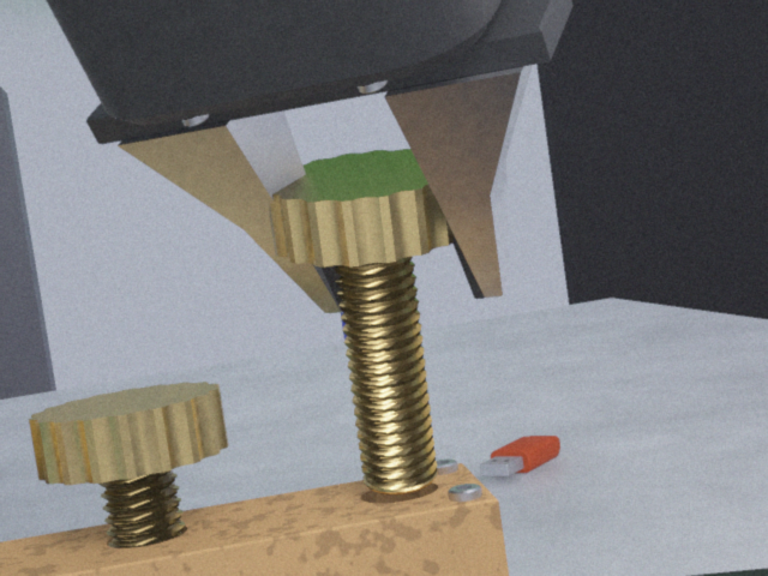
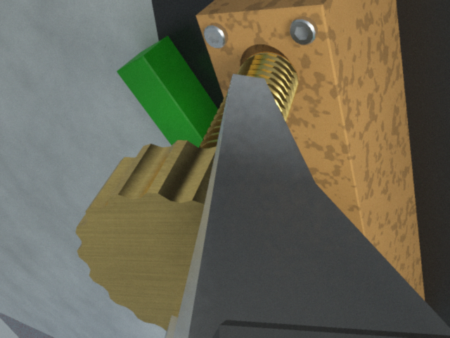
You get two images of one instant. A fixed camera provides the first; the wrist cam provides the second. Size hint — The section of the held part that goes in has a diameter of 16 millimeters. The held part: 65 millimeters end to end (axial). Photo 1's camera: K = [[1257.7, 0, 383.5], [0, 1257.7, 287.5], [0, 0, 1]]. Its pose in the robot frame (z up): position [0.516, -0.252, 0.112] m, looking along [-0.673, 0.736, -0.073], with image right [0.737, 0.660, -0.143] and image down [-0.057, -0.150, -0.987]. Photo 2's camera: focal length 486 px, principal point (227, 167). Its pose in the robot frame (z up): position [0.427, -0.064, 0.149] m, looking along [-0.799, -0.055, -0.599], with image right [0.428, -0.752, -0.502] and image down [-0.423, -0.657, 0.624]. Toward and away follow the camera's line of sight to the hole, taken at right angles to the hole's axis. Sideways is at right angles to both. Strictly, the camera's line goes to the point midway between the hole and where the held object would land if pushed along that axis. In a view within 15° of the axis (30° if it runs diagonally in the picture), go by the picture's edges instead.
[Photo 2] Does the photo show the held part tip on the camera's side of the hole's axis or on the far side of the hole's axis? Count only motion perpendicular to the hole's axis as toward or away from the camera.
camera's side
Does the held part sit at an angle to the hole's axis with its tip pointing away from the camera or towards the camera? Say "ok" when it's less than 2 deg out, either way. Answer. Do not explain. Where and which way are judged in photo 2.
away
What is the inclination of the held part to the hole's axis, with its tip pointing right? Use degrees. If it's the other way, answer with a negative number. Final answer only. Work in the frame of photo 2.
-10
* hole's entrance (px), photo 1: (399, 492)
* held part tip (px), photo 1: (400, 477)
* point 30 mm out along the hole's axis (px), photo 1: (378, 351)
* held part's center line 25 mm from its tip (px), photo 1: (387, 366)
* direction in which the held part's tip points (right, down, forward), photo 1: [0.11, 0.94, 0.32]
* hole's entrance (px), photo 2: (267, 72)
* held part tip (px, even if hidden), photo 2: (269, 78)
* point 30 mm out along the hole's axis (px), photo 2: (208, 138)
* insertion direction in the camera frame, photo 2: [0.50, -0.62, 0.60]
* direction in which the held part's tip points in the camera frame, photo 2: [0.28, -0.64, 0.72]
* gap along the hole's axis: 3.6 mm
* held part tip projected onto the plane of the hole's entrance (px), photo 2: (275, 71)
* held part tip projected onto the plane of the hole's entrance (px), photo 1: (403, 494)
